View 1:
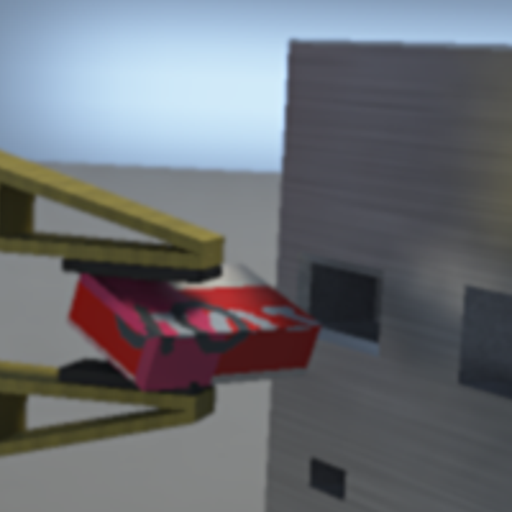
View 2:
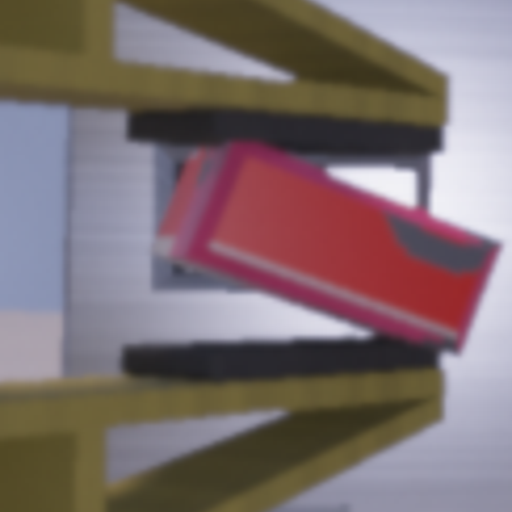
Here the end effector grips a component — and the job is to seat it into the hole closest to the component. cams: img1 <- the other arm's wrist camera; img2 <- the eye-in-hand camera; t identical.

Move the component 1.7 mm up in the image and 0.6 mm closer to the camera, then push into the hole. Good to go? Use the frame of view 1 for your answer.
No. Swing the component's rear end 11 degrees farther from the camera, pivoting on its tip. Roll it 20 degrees counterclockwise, as seen from its rear end. Then make that move, and slide it straight in.

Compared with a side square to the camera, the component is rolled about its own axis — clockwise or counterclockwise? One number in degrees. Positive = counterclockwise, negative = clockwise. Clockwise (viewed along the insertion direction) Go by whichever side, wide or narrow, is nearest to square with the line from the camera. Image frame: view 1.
-31

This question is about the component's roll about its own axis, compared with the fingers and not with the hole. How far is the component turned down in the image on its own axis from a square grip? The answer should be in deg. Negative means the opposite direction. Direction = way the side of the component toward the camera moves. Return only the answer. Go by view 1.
20
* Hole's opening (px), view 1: [337, 302]
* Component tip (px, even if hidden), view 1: [278, 318]
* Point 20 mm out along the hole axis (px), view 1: [185, 307]
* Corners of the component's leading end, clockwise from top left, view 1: [250, 273], [320, 327], [307, 365], [238, 310]
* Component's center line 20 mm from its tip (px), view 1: [139, 327]
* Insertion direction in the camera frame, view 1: [0.86, -0.04, 0.51]
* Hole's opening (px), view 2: [295, 220]
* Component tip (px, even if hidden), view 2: [284, 247]
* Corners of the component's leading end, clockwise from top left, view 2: [197, 172], [396, 249], [368, 319], [166, 246]
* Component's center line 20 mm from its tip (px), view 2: [338, 248]
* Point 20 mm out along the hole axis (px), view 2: [278, 219]
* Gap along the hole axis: 7.7 mm
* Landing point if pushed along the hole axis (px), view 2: [290, 246]
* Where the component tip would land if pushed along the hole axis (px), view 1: [335, 316]

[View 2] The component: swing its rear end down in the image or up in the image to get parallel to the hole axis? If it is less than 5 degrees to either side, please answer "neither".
neither
